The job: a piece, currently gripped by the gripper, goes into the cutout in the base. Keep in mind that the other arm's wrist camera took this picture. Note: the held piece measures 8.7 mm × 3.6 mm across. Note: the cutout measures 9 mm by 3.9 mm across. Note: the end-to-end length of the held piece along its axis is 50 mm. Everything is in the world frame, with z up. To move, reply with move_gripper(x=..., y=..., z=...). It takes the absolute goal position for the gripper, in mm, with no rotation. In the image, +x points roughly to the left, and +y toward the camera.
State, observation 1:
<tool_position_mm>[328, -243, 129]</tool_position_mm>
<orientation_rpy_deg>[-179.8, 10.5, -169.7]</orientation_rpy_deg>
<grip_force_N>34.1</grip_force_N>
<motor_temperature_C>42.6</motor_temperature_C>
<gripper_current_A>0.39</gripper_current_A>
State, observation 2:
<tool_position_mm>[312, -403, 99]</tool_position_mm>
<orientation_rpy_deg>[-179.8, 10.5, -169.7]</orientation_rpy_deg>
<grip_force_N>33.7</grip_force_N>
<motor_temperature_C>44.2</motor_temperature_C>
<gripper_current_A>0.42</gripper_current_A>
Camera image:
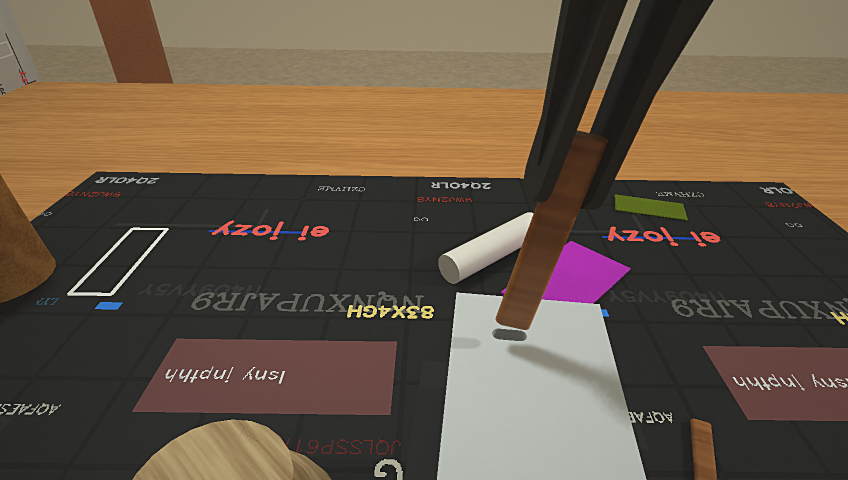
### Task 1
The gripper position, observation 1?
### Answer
[328, -243, 129]

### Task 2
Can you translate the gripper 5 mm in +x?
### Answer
move_gripper(x=317, y=-403, z=99)

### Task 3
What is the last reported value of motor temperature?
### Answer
44.2 C

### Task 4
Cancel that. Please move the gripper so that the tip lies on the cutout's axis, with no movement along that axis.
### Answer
move_gripper(x=312, y=-406, z=99)
